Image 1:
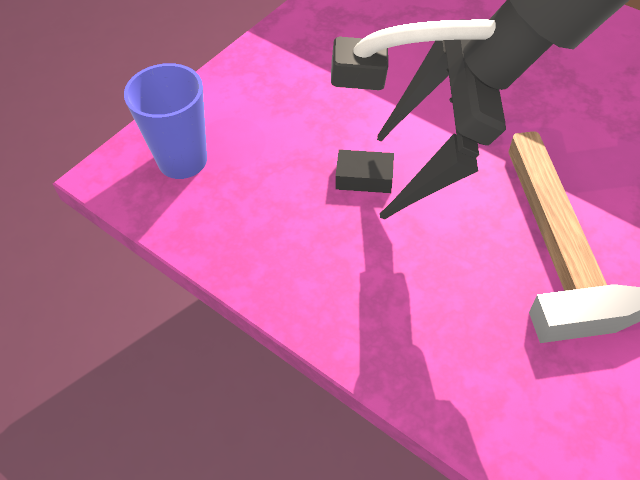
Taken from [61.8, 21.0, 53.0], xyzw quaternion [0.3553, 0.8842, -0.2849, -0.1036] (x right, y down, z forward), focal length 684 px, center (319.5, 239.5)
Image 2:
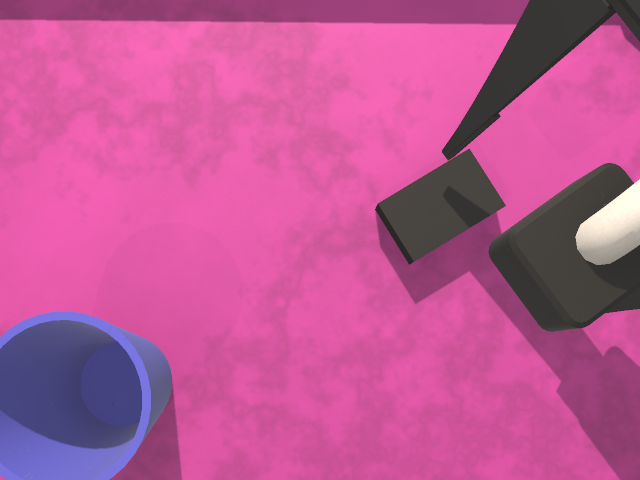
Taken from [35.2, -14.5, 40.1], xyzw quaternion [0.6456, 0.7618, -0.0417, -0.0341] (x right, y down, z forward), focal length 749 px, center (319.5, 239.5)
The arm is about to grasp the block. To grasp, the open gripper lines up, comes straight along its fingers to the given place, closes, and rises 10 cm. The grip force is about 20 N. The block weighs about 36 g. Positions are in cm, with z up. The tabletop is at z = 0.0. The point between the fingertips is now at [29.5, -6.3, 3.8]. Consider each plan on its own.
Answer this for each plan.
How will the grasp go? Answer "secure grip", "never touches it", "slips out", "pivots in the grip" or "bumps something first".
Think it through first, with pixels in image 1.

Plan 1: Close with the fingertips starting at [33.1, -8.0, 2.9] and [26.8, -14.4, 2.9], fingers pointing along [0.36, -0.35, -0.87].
Open fingertips: [340, 192] and [340, 124]
Their height above the table: 2.9 cm
Way in: clear.
Between the pads: nothing. They close 0.8 cm short of it.
Answer: never touches it

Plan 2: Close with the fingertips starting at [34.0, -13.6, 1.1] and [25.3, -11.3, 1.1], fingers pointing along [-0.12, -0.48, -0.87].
Open fingertips: [293, 178] and [371, 145]
Their height above the table: 1.1 cm
Way in: clear.
The fingers overlap it by 1.3 cm from their tips.
They meet a corner or a slope.
That's too steep for friction to hold.
Answer: slips out

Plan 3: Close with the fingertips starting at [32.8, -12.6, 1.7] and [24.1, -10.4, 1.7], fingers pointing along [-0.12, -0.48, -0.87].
Open fingertips: [309, 173] and [386, 139]
Their height above the table: 1.7 cm
Way in: clear.
The fingers overlap it by 0.6 cm from their tips.
They meet a corner or a slope.
That's too steep for friction to hold.
Answer: slips out

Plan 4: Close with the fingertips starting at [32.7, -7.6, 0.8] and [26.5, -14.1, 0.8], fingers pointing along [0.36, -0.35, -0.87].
Open fingertips: [345, 206] and [344, 138]
Their height above the table: 0.8 cm
Way in: clear.
The fingers overlap it by 1.6 cm from their tips.
Width at the pads: 3.5 cm
Once gripped, the pads press on it about 5° from head-on.
Weight: about 36 g
Center of mass: [364, 171]
The pads can hold that.
Answer: secure grip

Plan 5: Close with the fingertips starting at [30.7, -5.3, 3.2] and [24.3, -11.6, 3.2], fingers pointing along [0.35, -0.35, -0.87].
Open fingertips: [379, 193] and [376, 124]
Their height above the table: 3.2 cm
Way in: clear.
Between the pads: nothing. They close 1.1 cm short of it.
Answer: never touches it

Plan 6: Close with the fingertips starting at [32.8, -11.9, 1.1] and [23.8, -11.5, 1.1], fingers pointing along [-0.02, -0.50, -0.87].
Open fingertips: [314, 180] and [380, 136]
Their height above the table: 1.1 cm
Way in: clear.
The fingers overlap it by 1.3 cm from their tips.
They meet a corner or a slope.
That's too steep for friction to hold.
Answer: slips out
